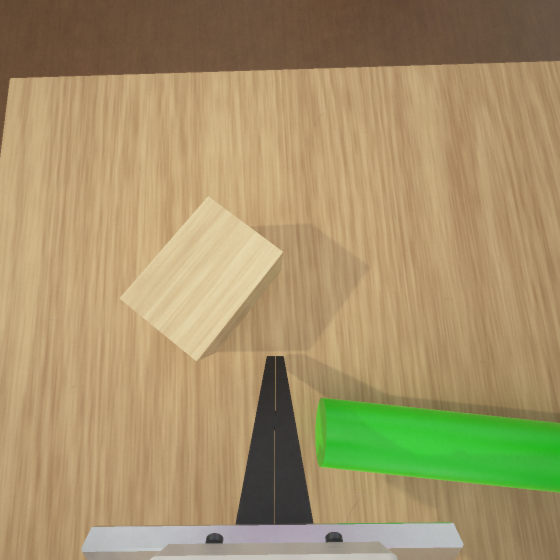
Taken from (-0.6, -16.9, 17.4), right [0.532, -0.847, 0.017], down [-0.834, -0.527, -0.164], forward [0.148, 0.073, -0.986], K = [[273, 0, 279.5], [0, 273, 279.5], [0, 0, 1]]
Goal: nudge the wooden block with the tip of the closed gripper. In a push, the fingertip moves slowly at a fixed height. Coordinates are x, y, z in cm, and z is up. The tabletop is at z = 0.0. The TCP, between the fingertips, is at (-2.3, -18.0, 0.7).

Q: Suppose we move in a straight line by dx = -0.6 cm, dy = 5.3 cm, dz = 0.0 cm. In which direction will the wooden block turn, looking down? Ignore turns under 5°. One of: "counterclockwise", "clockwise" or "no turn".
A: clockwise

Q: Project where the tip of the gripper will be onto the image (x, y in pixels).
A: (194, 320)

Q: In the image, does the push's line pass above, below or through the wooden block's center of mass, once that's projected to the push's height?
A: Below it

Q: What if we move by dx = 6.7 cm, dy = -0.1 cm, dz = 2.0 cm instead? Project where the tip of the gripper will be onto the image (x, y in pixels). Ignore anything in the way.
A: (342, 259)

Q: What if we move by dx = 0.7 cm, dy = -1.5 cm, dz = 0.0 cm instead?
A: (303, 363)

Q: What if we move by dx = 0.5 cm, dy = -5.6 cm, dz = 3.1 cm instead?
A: (381, 425)

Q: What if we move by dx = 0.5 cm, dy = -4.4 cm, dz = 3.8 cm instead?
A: (365, 415)

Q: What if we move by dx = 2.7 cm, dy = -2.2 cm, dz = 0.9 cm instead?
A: (334, 342)
